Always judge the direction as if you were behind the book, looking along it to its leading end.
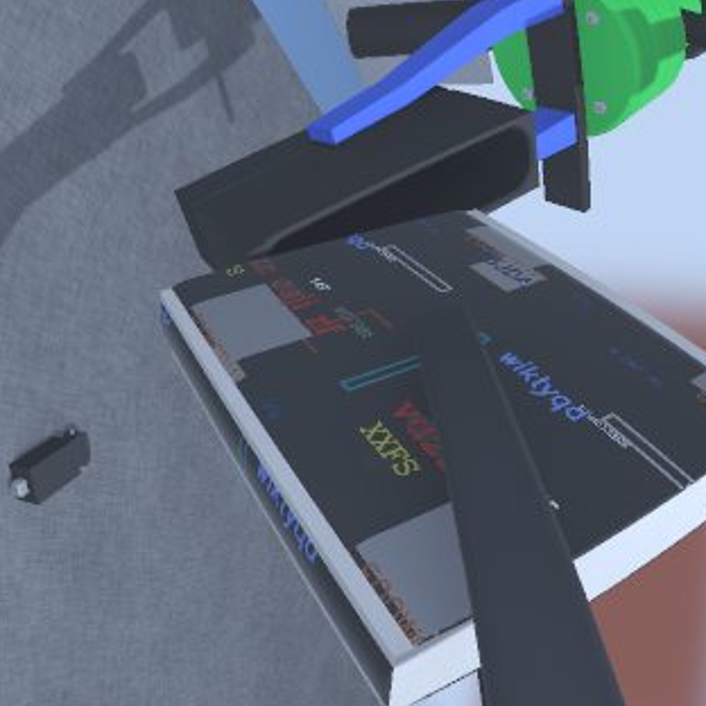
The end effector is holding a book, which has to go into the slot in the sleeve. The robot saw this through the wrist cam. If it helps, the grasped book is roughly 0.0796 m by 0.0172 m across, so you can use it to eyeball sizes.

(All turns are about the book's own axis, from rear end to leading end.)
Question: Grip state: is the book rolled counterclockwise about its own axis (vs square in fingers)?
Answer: no
